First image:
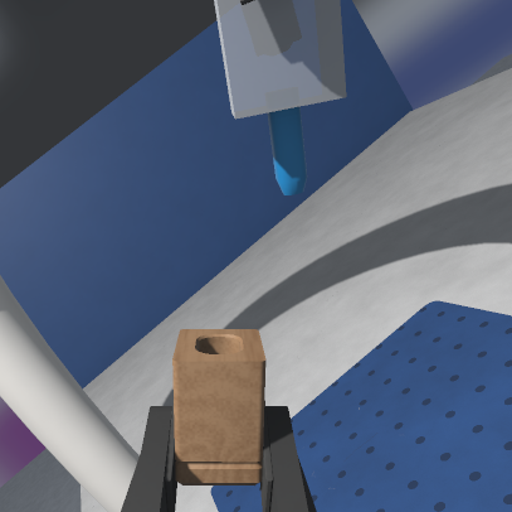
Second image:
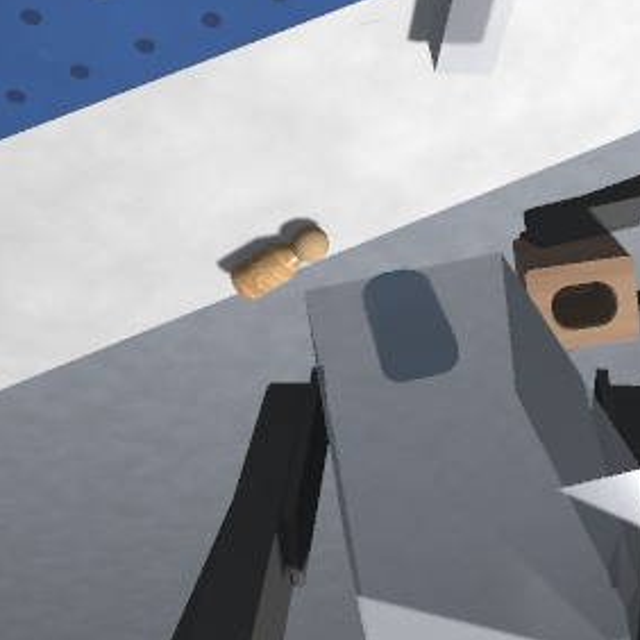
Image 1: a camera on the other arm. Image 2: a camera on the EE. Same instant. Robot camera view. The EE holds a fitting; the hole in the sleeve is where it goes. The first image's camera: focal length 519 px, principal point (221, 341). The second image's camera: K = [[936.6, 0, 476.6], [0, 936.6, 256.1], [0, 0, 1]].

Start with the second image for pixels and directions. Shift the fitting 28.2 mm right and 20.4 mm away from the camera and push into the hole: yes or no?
No. Tilt the fitting's back end 7° left and 12° towards the camera, pivoting on its leading end. Then make that move, and guide it straight in.

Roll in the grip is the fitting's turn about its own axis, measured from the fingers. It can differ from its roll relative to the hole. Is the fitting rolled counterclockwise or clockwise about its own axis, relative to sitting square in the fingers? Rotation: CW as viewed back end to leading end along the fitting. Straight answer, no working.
counterclockwise

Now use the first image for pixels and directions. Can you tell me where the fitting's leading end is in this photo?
(292, 191)

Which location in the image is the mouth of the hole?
(219, 343)

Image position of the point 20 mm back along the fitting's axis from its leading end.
(281, 94)

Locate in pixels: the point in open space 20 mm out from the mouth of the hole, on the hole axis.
(219, 232)

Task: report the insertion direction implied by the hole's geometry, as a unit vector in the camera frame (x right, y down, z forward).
[0.00, 0.95, 0.30]

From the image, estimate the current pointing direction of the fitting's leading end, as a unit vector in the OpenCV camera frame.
[0.18, 0.88, 0.44]

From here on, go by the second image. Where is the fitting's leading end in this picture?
(393, 284)

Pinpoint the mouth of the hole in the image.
(583, 305)

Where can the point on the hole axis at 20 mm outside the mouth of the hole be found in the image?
(605, 344)

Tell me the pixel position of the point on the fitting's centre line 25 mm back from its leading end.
(426, 373)

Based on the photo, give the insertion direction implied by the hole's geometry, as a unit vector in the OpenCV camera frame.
[-0.06, -0.26, 0.96]

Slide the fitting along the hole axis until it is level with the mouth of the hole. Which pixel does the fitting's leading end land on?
(397, 241)

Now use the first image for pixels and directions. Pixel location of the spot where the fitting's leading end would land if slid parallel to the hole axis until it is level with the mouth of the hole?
(287, 304)

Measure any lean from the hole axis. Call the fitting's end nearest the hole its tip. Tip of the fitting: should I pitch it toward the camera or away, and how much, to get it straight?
Toward, 10°

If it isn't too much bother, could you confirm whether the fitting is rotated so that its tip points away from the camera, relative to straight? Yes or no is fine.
Yes

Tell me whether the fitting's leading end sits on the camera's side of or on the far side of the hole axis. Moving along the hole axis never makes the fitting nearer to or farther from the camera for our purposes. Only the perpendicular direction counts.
far side

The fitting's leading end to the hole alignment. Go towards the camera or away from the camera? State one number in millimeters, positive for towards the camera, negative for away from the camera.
31.8
